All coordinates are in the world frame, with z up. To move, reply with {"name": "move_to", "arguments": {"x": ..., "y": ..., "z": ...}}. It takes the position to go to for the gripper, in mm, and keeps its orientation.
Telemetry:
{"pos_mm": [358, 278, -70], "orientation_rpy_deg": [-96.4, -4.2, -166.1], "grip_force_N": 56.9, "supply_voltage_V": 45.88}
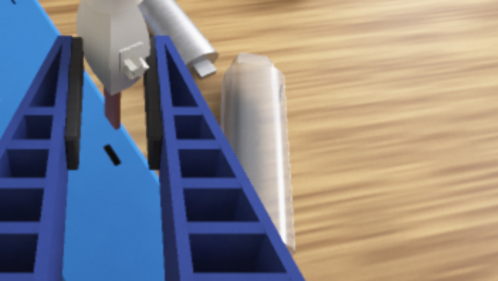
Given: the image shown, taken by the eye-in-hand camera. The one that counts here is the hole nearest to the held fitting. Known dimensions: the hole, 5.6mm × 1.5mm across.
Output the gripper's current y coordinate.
278 mm
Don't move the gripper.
{"name": "move_to", "arguments": {"x": 358, "y": 278, "z": -70}}
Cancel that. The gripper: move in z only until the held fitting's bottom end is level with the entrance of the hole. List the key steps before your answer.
Now at [358, 278, -70]
Move by [0, 0, -11]
x: 358 + 0 = 358
y: 278 + 0 = 278
z: -70 - 11 = -81
Answer: {"name": "move_to", "arguments": {"x": 358, "y": 278, "z": -81}}
